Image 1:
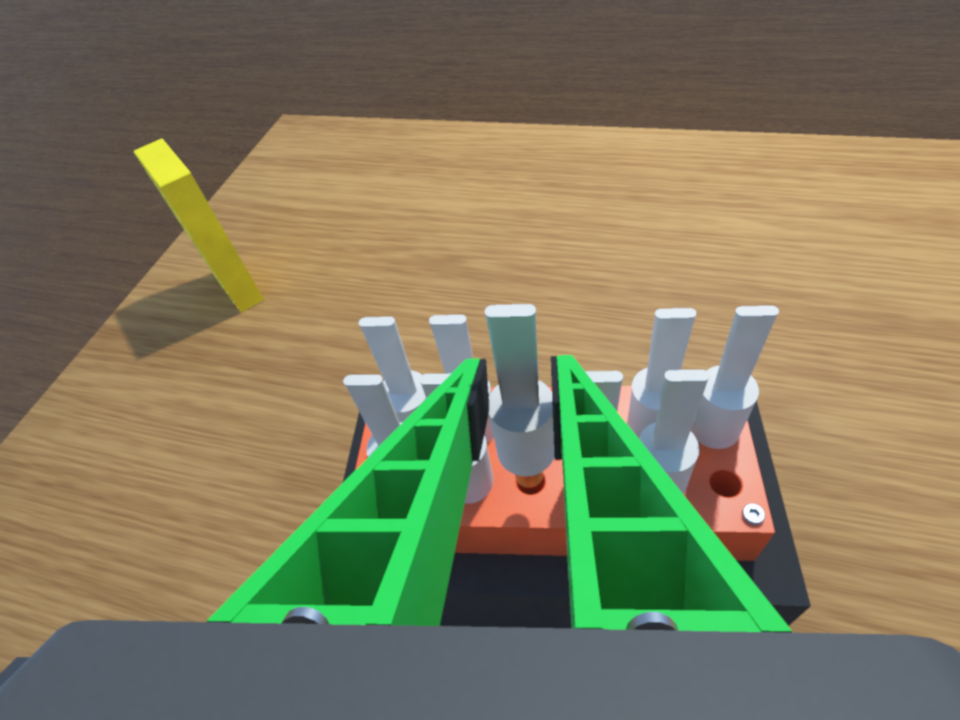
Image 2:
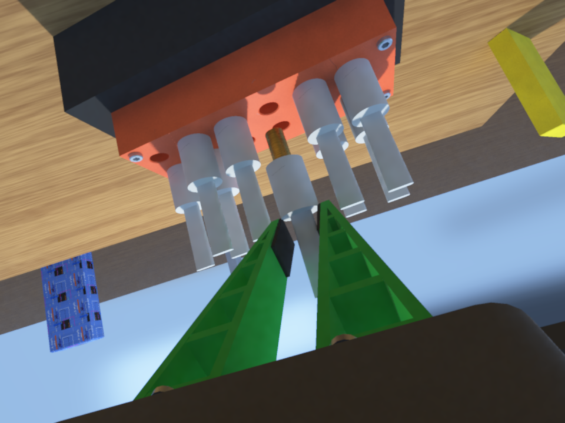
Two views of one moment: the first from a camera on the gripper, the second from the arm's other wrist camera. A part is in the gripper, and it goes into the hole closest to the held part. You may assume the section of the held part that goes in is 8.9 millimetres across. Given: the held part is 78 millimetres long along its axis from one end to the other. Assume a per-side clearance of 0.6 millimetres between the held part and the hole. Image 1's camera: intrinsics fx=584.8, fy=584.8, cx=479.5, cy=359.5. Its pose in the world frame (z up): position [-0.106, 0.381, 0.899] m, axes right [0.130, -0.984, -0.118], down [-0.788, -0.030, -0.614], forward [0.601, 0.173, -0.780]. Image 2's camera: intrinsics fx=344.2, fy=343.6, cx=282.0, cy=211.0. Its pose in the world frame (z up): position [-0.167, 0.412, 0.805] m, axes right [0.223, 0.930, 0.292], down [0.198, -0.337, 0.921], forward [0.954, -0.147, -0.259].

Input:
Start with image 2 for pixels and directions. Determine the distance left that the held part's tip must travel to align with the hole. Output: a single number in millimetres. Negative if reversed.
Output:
-1.5
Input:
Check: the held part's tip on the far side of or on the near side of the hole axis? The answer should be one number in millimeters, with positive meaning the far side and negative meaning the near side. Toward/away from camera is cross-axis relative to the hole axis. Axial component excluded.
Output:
-6.1
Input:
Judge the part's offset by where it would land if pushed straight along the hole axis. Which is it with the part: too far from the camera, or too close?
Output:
Too close to the camera, 6.1 mm.
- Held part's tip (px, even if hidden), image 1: (529, 475)
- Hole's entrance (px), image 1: (530, 480)
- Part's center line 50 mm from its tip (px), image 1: (518, 385)
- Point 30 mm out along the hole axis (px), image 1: (525, 437)
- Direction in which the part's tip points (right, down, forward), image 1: [0.12, 0.61, 0.78]
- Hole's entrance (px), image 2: (269, 108)
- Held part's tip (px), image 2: (273, 132)
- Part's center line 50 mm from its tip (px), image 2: (306, 230)
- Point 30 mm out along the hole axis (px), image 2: (286, 161)
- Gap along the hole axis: 16.5 mm
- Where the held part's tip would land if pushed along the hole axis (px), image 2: (264, 103)
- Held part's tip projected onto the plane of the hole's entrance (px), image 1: (531, 497)
